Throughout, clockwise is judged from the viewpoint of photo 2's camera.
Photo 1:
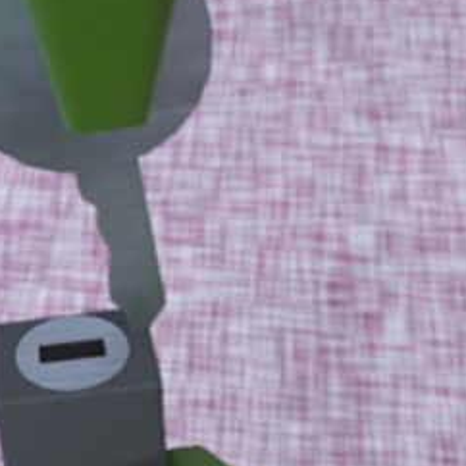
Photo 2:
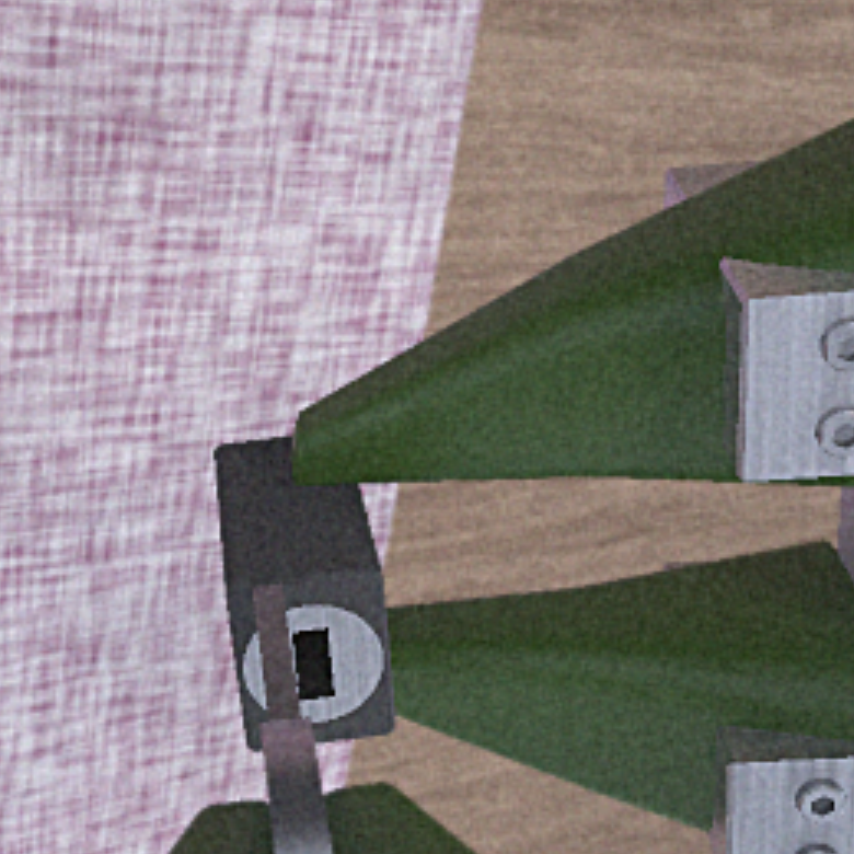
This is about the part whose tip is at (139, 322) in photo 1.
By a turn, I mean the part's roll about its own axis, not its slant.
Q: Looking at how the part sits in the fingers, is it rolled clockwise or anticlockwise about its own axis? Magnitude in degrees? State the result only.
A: 0°
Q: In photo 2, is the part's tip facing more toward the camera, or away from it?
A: away
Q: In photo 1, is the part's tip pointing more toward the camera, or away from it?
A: away
